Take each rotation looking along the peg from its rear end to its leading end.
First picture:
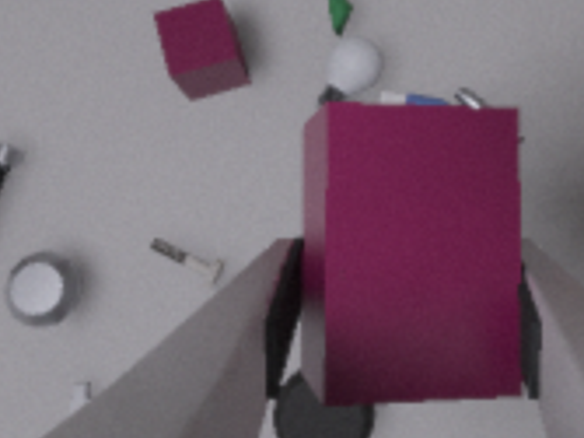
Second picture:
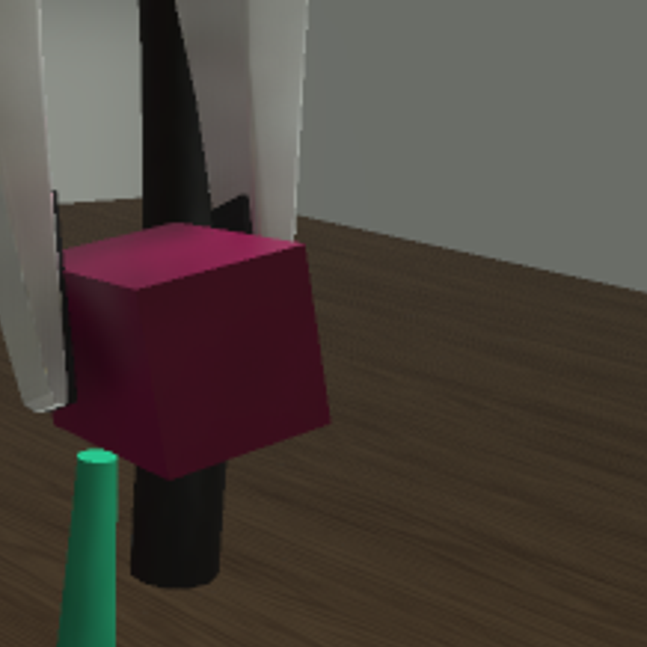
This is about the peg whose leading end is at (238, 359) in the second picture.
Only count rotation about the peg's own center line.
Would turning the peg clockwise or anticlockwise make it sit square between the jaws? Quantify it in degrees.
Anticlockwise, 13.2 deg
